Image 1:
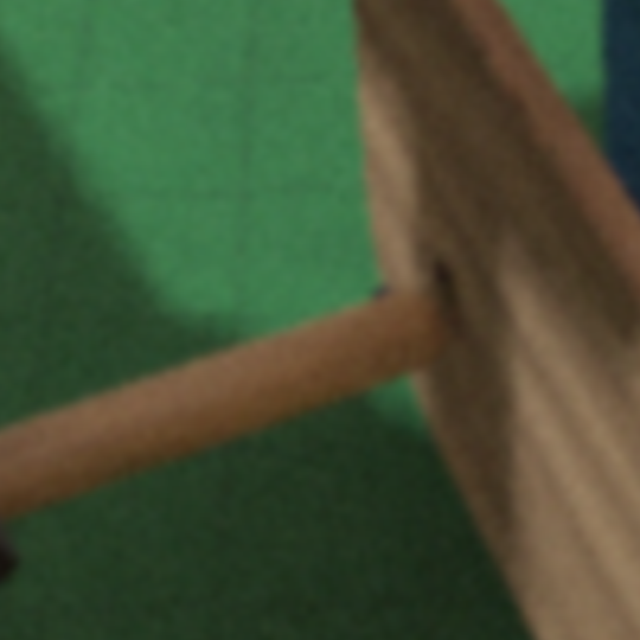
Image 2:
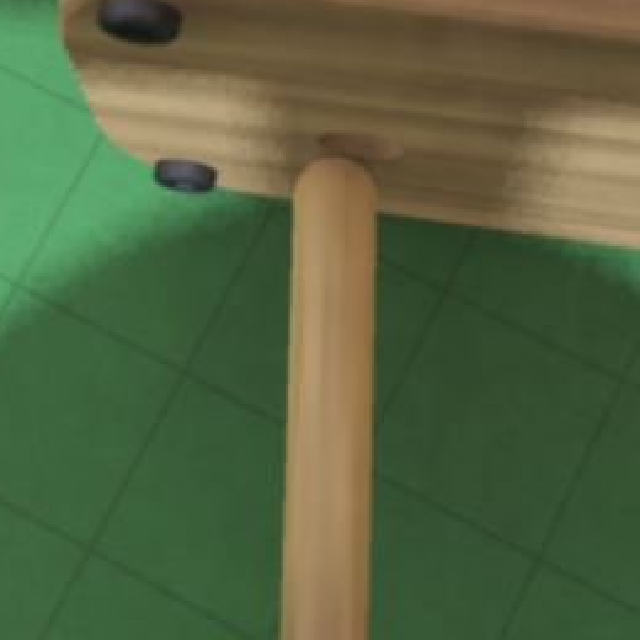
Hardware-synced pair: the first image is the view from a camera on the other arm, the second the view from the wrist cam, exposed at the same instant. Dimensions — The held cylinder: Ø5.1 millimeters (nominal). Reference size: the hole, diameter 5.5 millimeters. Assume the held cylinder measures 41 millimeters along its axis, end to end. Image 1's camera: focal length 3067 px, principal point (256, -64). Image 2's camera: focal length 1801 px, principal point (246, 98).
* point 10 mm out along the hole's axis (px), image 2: (337, 303)
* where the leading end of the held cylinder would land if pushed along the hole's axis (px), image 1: (443, 318)
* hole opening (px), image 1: (449, 297)
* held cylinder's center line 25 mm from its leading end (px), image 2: (326, 563)
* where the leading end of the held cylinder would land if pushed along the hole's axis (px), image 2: (336, 155)
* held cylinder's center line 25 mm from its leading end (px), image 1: (68, 452)
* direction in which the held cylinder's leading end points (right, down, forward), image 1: [0.91, -0.29, 0.29]
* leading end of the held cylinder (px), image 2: (336, 158)
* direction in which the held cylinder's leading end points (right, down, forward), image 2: [0.04, -0.95, 0.30]
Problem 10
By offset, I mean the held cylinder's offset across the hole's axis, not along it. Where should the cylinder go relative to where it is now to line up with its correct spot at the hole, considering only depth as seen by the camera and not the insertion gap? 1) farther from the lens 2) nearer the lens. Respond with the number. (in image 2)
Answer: 2
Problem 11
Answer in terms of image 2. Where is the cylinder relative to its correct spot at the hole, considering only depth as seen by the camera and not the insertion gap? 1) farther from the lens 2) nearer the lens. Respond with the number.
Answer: 1
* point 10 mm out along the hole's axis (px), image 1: (295, 338)
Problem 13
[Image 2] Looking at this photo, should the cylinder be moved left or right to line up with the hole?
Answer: It should be moved right.
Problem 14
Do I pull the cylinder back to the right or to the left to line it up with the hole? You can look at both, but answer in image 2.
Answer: right
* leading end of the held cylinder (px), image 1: (440, 319)
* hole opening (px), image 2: (360, 145)
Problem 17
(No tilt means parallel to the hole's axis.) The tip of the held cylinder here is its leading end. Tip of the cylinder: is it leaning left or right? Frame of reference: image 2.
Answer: Left.
